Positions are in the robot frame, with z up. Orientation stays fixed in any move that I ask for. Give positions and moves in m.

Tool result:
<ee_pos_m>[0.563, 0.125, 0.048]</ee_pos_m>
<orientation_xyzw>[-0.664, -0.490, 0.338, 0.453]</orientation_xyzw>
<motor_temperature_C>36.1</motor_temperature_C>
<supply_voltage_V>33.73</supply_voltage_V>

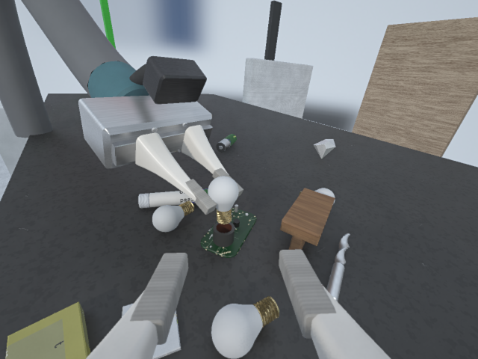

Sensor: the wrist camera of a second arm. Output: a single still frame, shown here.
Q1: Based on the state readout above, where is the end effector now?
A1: [0.563, 0.125, 0.048]
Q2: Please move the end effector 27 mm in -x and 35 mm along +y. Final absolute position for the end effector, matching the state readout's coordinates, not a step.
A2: [0.536, 0.160, 0.048]
